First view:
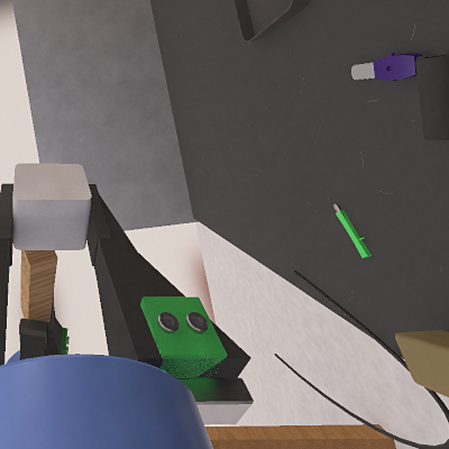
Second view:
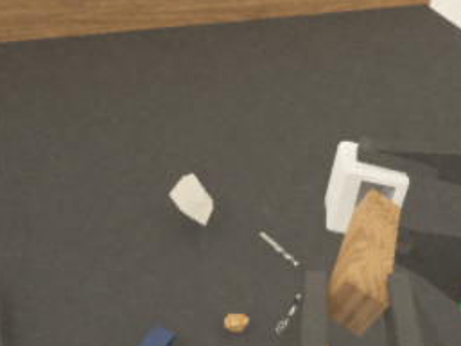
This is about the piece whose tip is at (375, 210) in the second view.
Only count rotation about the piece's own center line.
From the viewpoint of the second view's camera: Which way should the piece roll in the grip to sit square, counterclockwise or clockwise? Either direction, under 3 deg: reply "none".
Counterclockwise
